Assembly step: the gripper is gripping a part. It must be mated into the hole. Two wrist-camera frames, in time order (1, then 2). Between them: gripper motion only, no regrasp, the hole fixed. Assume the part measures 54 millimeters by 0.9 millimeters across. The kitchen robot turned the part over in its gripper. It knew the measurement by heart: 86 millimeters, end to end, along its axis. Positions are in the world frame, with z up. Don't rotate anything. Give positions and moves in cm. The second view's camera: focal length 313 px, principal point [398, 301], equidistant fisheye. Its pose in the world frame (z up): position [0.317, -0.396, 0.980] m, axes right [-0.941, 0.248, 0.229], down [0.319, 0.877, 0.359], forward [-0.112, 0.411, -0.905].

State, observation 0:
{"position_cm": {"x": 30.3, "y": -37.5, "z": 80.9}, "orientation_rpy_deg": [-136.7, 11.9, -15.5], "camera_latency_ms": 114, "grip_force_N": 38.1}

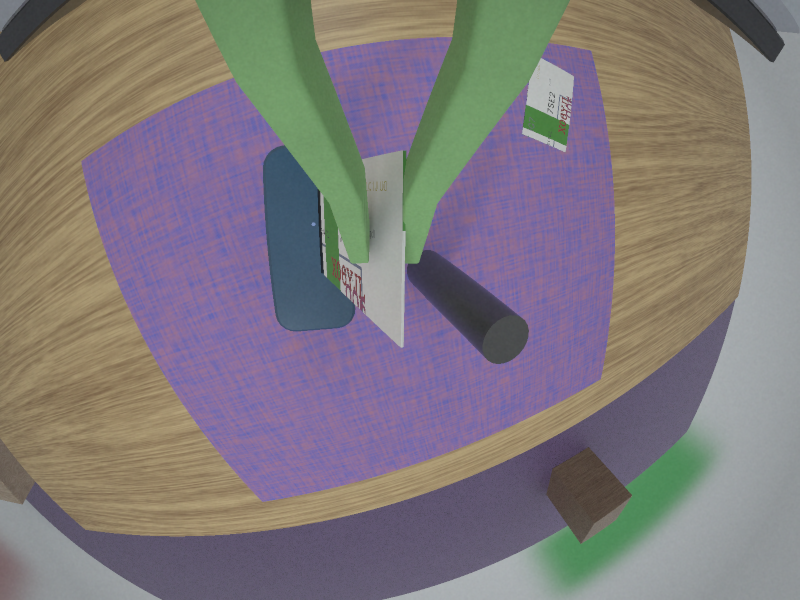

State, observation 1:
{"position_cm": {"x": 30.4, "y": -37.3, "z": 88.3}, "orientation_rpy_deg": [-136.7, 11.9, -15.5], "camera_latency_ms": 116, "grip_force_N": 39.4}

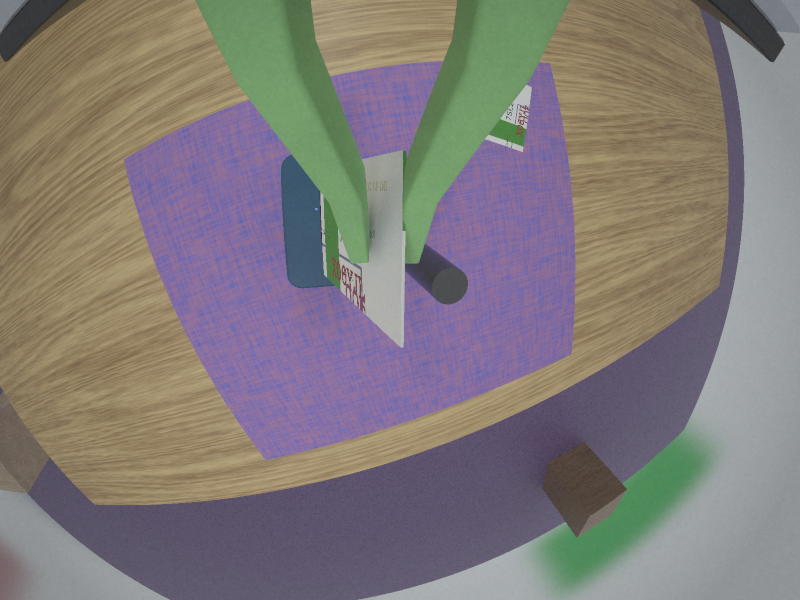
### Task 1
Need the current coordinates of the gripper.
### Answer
{"x": 30.4, "y": -37.3, "z": 88.3}
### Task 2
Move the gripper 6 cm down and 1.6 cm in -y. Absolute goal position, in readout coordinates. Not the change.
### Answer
{"x": 30.4, "y": -38.9, "z": 82.3}
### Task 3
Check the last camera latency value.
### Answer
116 ms
